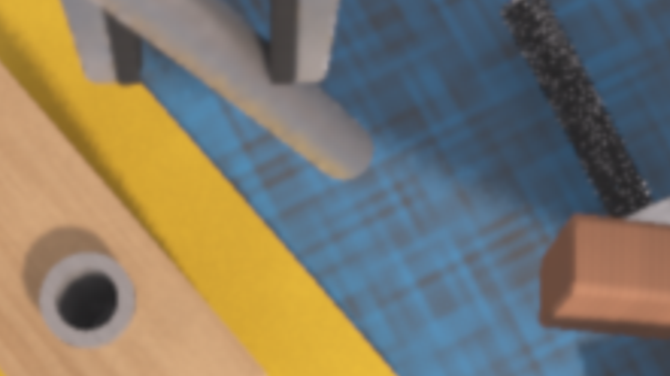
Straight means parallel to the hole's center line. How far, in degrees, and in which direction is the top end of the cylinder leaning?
18° to the left
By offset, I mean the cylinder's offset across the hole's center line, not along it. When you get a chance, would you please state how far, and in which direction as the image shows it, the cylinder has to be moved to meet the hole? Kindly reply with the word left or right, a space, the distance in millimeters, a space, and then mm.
left 32 mm
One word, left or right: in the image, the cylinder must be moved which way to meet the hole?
left
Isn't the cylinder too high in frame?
Yes
